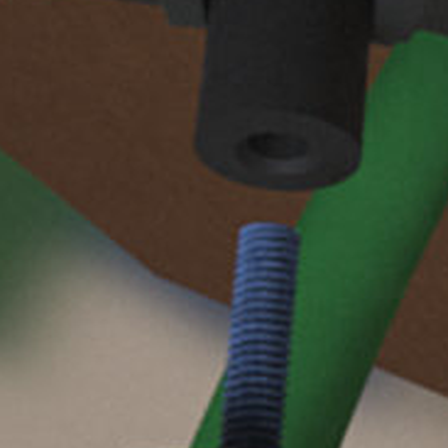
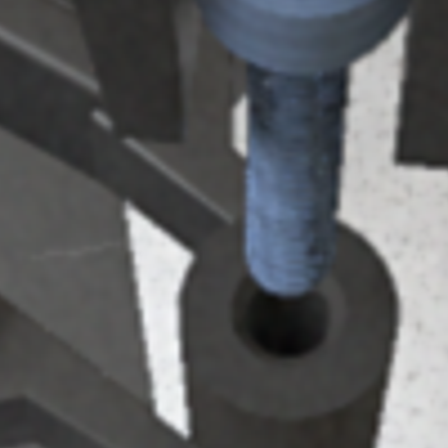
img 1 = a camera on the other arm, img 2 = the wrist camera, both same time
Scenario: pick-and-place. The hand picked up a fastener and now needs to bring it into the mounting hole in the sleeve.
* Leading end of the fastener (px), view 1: (270, 234)
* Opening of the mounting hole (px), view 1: (277, 154)
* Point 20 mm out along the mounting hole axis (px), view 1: (263, 302)
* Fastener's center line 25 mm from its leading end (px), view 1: (252, 430)
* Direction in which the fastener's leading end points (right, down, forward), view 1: [0.08, -0.97, 0.24]
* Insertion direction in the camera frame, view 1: [0.08, -0.97, 0.24]
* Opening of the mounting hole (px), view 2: (288, 311)
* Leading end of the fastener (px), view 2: (290, 255)
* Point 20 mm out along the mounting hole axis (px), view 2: (293, 203)
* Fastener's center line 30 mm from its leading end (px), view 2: (299, 53)
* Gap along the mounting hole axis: 11.0 mm
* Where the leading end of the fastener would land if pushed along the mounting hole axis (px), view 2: (288, 311)
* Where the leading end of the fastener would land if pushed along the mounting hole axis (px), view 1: (277, 154)
